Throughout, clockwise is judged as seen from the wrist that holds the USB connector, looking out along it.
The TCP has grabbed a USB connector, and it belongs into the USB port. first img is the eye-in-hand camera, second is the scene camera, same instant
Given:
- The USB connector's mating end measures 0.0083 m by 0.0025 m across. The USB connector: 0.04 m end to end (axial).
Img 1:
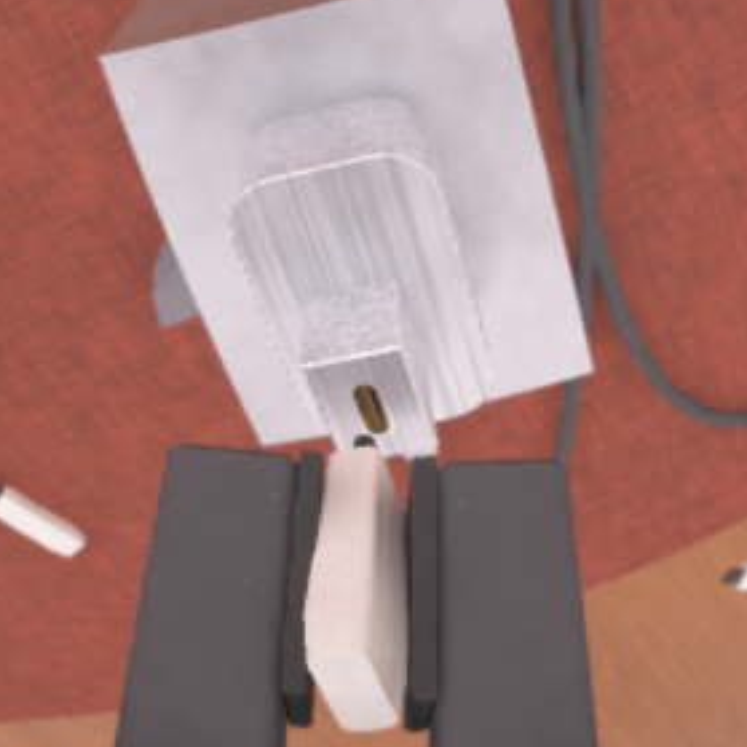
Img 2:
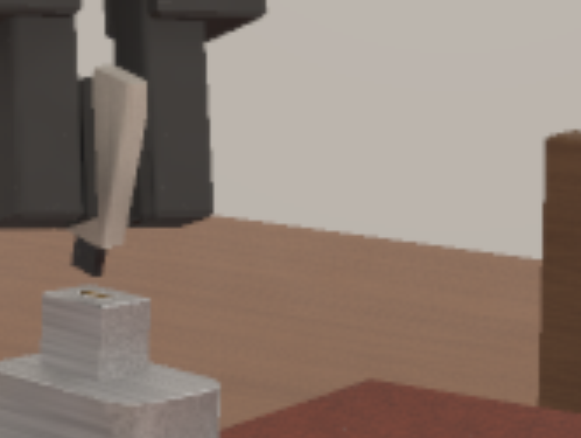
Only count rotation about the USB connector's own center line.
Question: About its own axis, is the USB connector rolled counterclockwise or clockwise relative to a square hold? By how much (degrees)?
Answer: counterclockwise, 19°
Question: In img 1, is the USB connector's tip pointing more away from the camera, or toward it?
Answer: away
